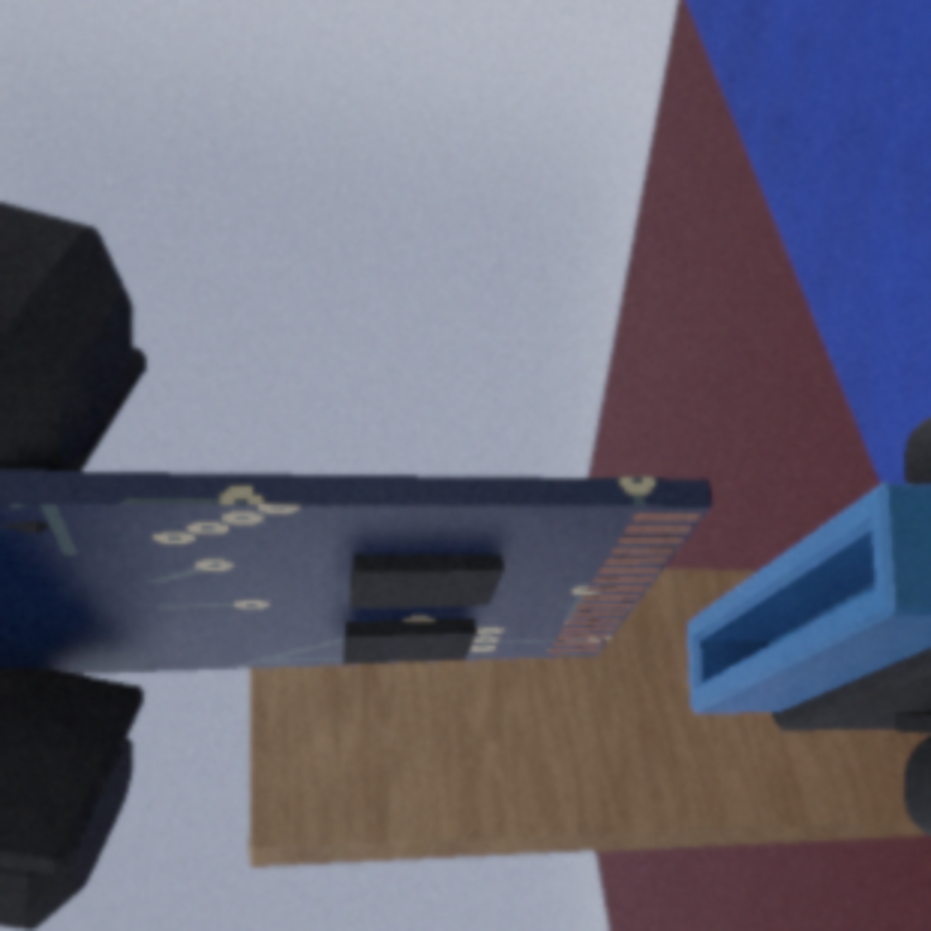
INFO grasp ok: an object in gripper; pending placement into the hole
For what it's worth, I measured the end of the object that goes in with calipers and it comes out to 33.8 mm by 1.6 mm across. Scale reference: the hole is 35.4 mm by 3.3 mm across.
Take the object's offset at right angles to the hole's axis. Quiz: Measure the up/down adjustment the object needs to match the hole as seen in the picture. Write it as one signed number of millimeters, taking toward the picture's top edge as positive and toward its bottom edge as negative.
-2.2 mm
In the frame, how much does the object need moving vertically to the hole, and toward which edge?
2.2 mm, toward the bottom edge
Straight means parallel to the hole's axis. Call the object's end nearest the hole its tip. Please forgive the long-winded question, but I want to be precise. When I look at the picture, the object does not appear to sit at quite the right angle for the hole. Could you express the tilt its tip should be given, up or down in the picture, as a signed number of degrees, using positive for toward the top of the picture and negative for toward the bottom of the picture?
-3°
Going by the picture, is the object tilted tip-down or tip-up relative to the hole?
tip-up
